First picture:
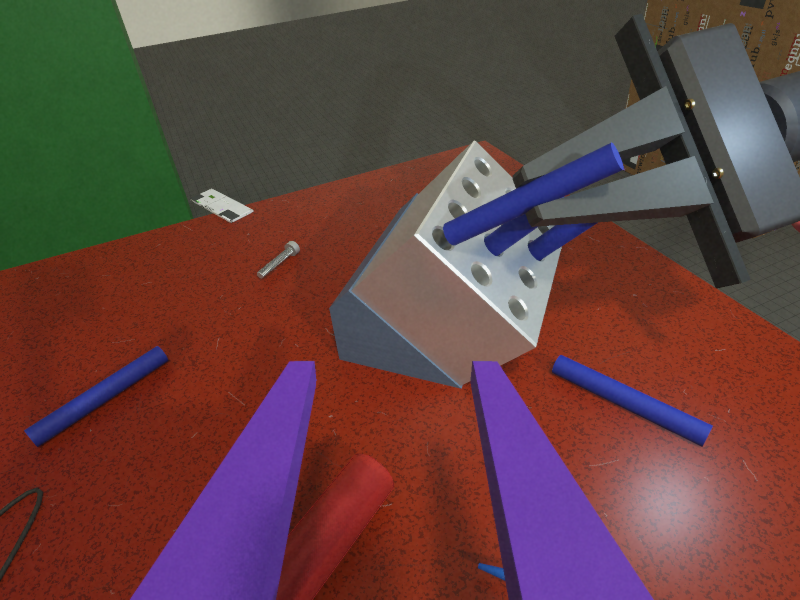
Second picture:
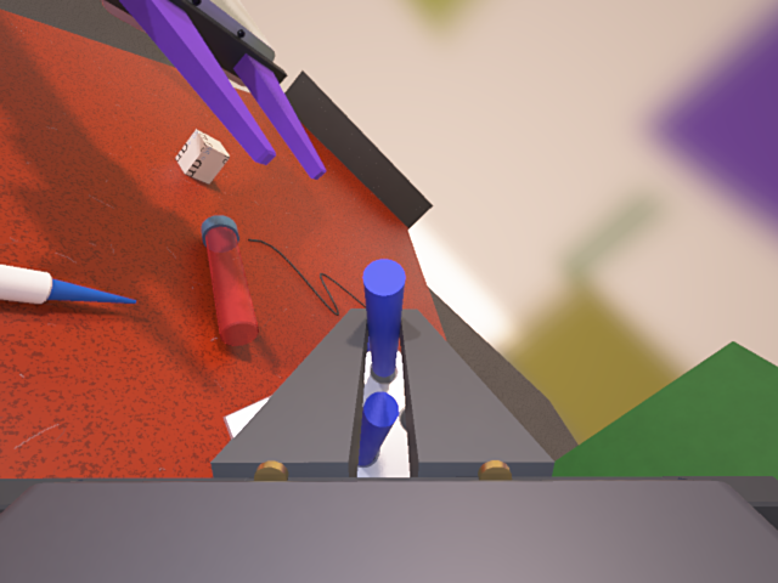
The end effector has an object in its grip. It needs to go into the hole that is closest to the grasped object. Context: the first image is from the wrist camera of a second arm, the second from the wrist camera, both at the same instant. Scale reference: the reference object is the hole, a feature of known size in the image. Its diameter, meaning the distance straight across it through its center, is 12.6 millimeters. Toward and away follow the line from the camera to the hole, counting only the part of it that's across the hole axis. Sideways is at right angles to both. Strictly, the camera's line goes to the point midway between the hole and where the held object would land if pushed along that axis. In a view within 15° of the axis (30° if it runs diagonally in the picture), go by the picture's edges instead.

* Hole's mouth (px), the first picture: x=443, y=238
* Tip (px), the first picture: x=450, y=234
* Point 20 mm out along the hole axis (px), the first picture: x=470, y=215
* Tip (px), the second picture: x=383, y=364
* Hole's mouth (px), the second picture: x=383, y=370
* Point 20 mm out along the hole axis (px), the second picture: x=391, y=349
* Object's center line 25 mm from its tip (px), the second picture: x=383, y=346
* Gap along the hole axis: 5.1 mm
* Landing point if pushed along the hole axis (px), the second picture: x=382, y=369
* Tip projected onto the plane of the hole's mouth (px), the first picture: x=443, y=239
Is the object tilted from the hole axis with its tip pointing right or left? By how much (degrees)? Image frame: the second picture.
6° right
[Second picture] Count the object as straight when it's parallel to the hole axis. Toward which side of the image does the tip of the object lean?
Right
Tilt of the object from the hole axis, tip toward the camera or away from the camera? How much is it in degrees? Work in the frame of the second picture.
13° away
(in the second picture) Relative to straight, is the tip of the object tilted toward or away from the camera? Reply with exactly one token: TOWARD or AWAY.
AWAY
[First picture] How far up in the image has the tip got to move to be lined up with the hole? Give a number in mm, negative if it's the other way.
0.7
